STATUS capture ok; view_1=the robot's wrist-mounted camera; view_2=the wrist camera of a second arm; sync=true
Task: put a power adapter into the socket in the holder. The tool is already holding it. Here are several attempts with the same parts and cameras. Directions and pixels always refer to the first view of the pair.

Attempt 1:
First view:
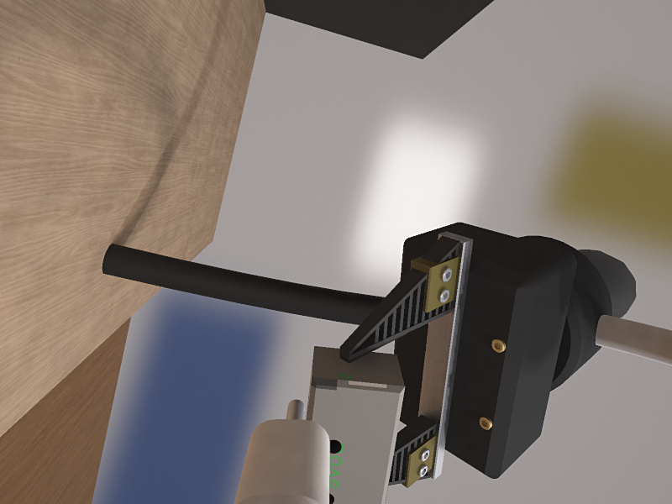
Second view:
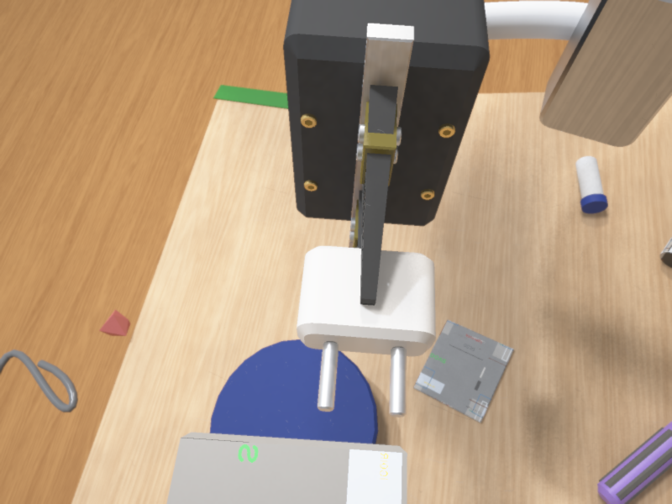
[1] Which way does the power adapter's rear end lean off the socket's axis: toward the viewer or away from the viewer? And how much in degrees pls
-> 0°
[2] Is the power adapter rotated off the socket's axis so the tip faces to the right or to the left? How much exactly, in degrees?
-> 0°
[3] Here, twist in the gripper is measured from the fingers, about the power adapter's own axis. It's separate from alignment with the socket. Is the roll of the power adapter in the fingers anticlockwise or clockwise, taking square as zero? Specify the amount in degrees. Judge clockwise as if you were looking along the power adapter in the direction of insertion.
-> 0°
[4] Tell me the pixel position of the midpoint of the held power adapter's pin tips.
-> (296, 436)

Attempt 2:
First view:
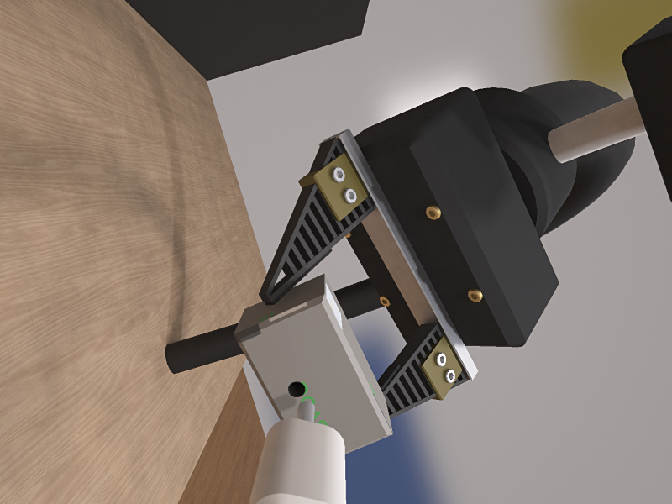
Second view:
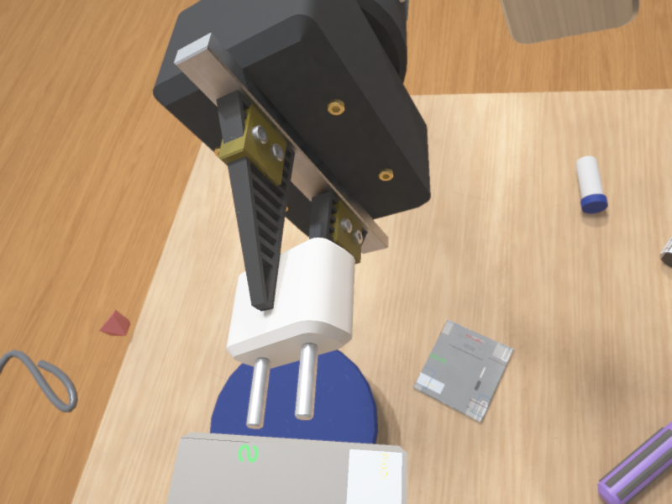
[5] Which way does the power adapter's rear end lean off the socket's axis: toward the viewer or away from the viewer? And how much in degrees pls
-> 2° away
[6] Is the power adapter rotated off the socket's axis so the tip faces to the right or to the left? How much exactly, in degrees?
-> 1° right
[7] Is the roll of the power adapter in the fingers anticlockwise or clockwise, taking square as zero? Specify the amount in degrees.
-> 14° clockwise
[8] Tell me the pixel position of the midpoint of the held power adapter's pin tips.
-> (298, 436)

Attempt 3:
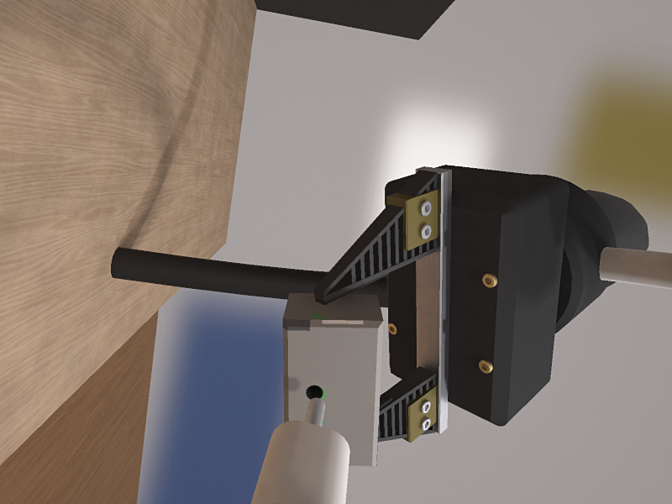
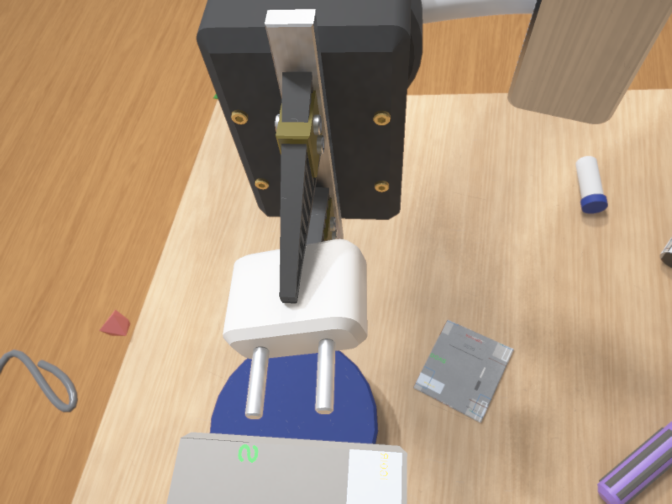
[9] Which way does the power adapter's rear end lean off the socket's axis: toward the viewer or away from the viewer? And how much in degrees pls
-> 3° away
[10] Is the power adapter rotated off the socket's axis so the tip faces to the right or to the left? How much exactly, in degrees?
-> 4° right
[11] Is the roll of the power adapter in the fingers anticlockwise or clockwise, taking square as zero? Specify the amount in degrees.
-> 15° clockwise
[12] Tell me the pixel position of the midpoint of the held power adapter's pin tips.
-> (307, 432)

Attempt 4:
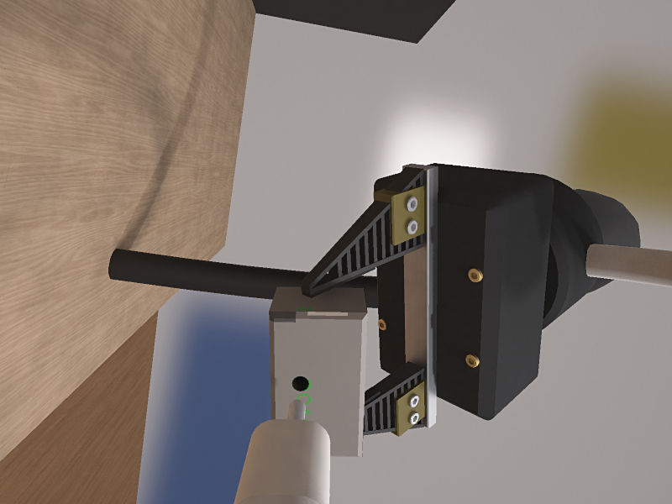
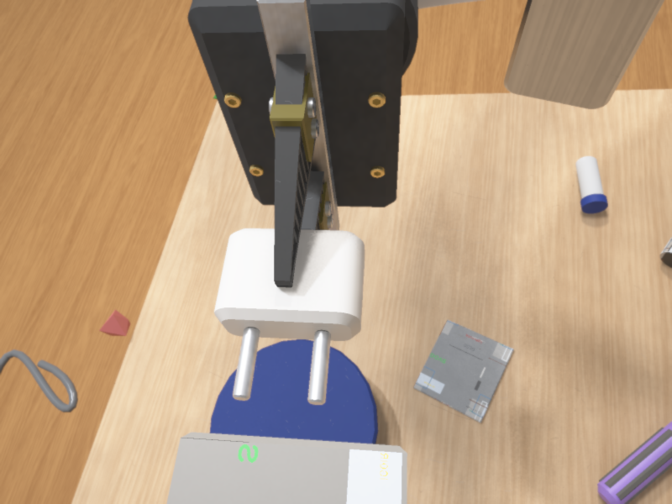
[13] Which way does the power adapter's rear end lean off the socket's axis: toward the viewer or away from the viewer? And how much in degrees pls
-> 0°
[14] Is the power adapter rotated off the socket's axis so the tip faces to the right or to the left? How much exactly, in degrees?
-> 0°
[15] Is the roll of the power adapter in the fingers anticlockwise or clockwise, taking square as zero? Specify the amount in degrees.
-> 0°
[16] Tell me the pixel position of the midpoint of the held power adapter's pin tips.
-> (297, 436)

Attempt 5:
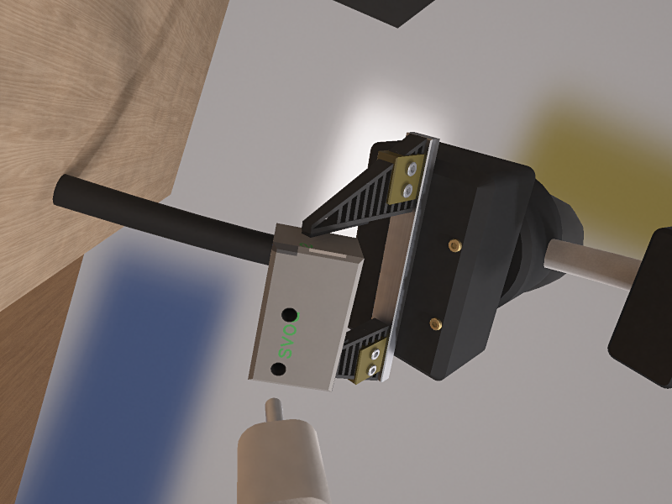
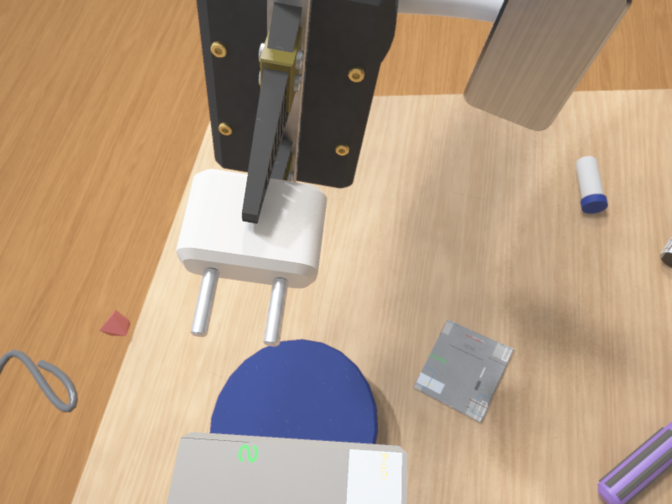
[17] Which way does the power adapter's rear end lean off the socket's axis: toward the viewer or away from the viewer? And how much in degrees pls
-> 1° toward
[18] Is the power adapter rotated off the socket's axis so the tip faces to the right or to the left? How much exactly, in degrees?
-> 6° left
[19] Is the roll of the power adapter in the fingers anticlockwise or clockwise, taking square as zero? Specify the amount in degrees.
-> 1° anticlockwise
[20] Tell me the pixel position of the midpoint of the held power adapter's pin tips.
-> (274, 434)

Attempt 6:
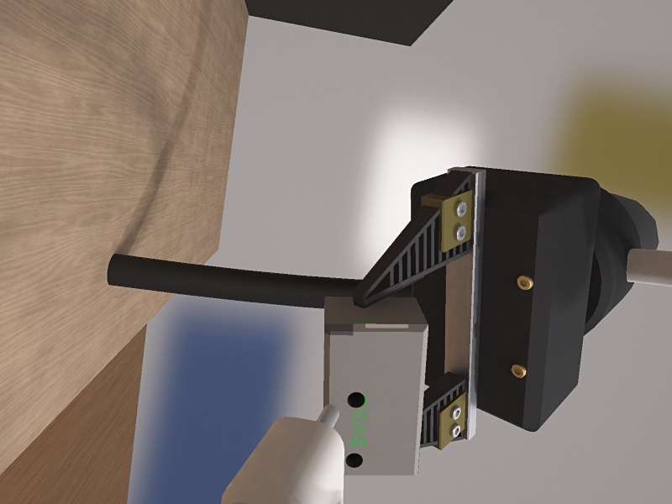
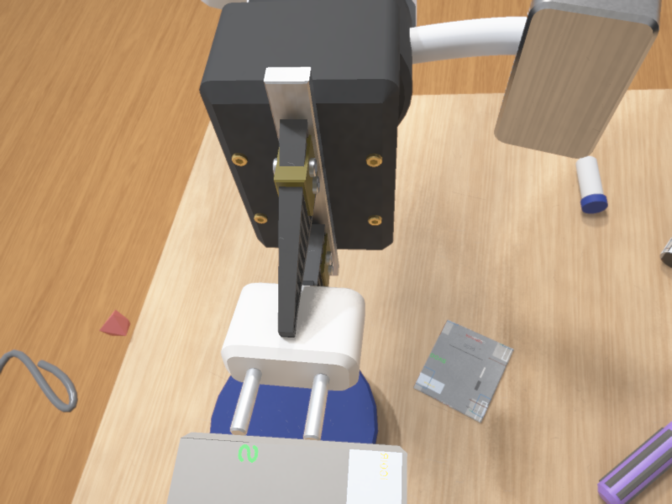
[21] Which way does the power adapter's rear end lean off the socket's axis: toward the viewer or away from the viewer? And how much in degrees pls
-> 3° toward
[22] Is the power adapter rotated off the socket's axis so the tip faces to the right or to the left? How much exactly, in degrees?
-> 17° right
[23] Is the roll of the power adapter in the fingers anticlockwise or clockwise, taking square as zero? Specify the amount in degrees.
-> 0°
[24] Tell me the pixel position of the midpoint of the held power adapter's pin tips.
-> (331, 442)
